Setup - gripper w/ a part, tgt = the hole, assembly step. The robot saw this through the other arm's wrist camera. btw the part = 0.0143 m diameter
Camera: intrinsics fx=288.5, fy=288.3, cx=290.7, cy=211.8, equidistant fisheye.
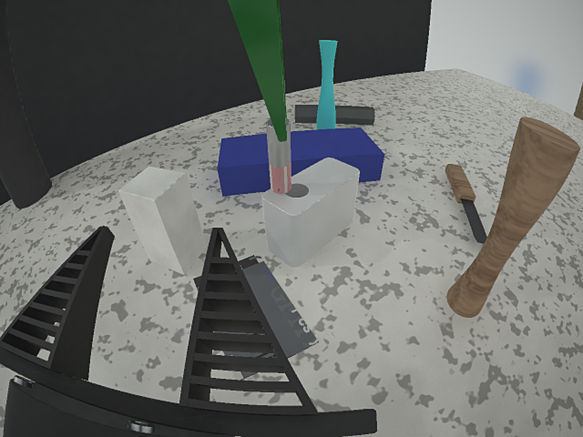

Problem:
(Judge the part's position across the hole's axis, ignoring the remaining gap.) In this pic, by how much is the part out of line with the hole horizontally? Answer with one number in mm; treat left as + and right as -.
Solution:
+10.5 mm

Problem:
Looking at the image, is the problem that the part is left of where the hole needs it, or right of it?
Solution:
It's left of it.

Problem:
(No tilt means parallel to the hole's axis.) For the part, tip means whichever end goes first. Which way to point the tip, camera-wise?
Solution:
Toward the camera.

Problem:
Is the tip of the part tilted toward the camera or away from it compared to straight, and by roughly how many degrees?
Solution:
Away from the camera, 5°

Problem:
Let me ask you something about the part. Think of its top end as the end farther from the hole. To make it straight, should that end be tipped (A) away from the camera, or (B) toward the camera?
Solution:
A
